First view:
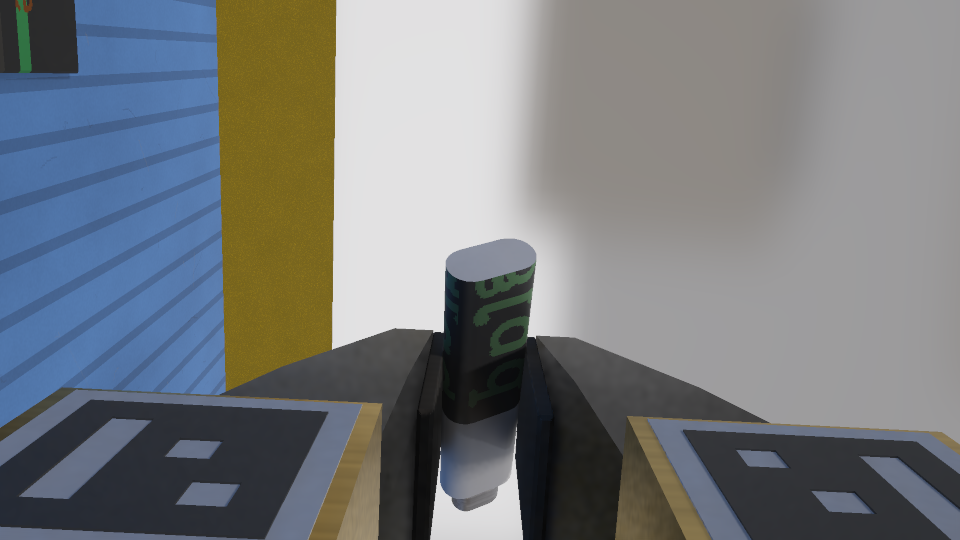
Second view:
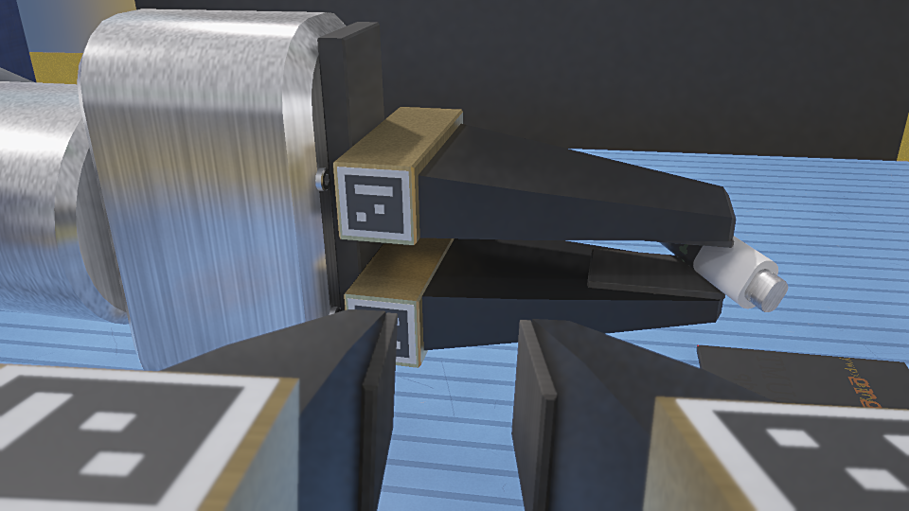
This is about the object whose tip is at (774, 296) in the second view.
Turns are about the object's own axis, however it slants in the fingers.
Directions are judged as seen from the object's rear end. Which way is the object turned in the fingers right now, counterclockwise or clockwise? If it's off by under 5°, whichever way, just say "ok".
Counterclockwise

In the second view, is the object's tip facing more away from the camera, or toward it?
Toward

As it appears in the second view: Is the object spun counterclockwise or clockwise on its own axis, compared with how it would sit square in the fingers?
Clockwise
